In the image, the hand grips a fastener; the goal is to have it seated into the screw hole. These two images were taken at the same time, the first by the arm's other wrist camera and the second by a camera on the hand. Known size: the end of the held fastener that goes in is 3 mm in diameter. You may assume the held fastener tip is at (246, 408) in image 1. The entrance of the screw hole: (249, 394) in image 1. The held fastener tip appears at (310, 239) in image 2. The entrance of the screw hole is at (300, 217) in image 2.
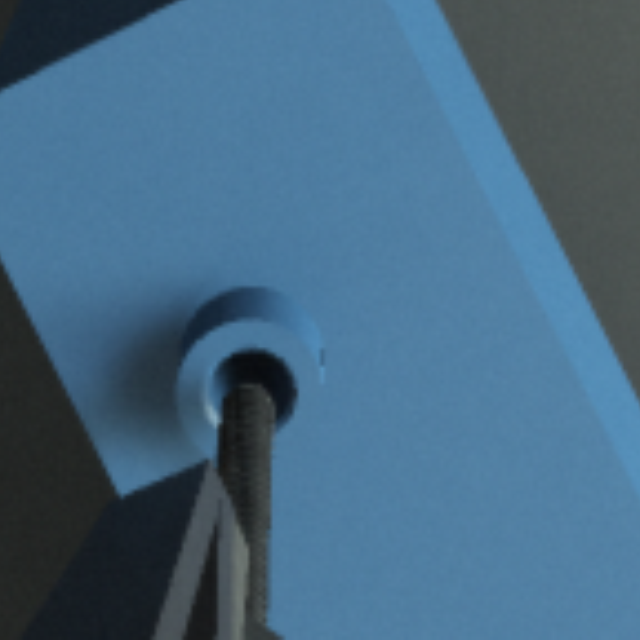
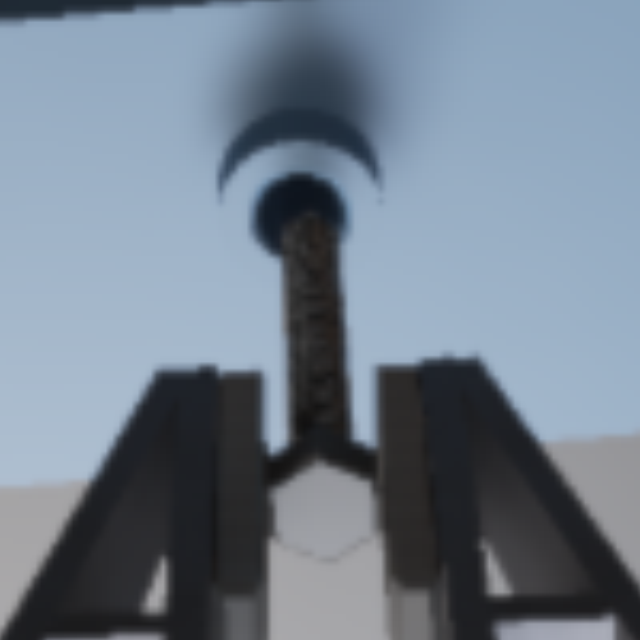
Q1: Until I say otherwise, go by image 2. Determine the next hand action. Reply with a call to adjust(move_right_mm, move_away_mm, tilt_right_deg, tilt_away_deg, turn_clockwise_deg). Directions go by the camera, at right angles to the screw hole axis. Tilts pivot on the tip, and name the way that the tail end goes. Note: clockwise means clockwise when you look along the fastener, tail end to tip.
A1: adjust(-0.4, -0.1, 0, 0, 0)
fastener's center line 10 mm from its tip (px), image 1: (240, 521)
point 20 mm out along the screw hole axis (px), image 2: (307, 442)
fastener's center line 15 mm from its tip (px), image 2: (319, 408)
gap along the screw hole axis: 2.2 mm
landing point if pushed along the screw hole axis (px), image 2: (309, 218)
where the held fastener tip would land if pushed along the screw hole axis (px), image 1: (247, 386)
